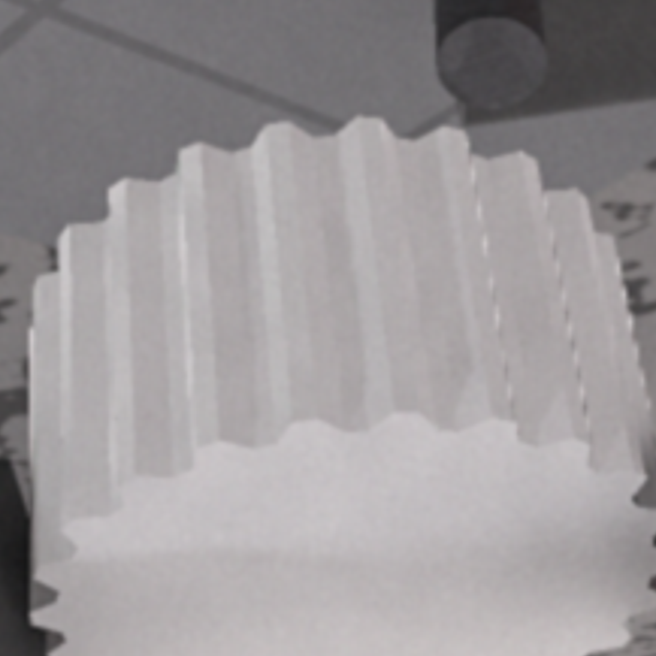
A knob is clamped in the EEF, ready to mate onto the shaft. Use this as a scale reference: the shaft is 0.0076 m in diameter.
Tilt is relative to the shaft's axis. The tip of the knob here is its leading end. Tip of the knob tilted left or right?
Left
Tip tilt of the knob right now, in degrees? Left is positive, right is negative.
+5°
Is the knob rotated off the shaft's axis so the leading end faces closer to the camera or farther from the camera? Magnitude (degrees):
8° closer
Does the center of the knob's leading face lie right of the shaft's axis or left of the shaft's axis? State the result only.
left
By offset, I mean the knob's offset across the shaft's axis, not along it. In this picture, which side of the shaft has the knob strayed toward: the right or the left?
It has strayed toward the left.
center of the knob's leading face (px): x=331, y=324
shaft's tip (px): x=492, y=76
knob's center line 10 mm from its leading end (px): x=347, y=464
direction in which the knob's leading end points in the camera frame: [-0.13, -0.83, 0.54]
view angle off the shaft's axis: 37°
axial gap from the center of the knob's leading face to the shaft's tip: 23.9 mm
